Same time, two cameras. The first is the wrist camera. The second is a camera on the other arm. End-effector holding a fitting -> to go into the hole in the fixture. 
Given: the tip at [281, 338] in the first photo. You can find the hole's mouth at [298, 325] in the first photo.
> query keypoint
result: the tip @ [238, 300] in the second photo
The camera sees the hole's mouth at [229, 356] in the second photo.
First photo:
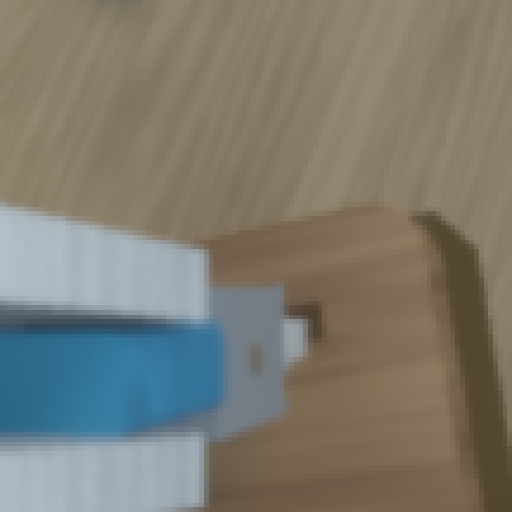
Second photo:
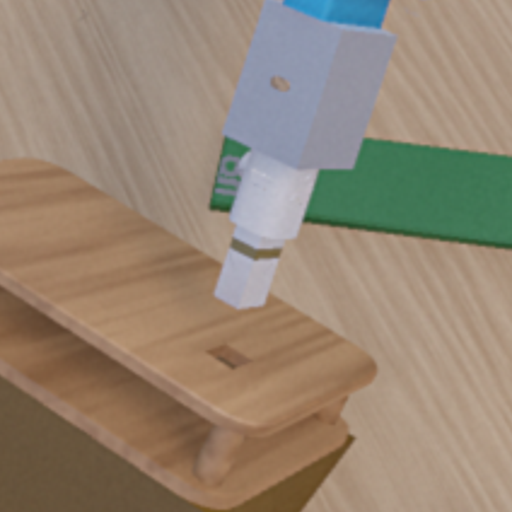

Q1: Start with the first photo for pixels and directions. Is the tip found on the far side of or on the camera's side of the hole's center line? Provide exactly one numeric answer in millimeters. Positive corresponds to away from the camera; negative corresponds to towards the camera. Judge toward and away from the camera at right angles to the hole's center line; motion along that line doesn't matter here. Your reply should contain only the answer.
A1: -0.8
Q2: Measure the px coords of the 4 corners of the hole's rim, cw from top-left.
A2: [271, 311], [320, 301], [325, 339], [276, 348]
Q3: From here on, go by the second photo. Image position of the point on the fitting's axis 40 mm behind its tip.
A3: [318, 60]
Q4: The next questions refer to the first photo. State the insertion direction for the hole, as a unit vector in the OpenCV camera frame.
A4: [0.35, 0.03, 0.94]
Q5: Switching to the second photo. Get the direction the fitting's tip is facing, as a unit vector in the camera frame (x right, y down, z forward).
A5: [-0.31, 0.94, 0.17]
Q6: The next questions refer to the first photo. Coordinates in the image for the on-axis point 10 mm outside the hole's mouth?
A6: [276, 320]
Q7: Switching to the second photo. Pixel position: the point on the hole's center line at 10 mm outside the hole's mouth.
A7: [254, 301]
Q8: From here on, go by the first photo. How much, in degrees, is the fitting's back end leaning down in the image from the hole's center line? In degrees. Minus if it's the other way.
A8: +6
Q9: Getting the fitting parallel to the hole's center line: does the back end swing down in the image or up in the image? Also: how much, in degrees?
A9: Up, 6°
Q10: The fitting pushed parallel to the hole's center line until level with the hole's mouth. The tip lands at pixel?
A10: [300, 341]
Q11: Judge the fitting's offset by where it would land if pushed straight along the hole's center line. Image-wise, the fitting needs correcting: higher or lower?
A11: Higher
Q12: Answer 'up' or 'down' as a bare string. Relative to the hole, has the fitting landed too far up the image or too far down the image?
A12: down
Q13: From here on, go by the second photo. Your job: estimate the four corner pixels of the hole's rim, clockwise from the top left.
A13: [204, 351], [225, 343], [253, 361], [232, 369]
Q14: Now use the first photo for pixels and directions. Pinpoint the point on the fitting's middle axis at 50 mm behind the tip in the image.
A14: [126, 366]
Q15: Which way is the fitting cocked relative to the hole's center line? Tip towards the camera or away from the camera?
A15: Away
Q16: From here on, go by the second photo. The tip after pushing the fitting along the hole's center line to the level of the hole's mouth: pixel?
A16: [216, 348]
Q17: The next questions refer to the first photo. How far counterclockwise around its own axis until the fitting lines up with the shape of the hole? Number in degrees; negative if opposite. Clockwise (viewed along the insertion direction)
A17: +10
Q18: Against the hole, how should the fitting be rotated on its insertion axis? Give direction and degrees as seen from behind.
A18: Anticlockwise 10°
